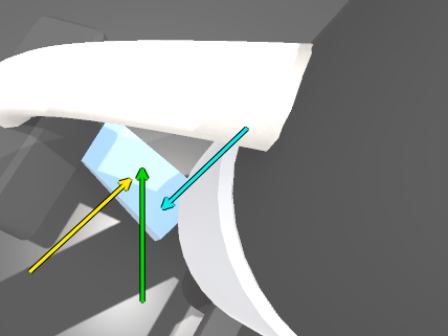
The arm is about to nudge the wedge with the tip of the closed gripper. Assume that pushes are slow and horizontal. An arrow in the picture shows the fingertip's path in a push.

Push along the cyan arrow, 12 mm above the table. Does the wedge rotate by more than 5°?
Yes
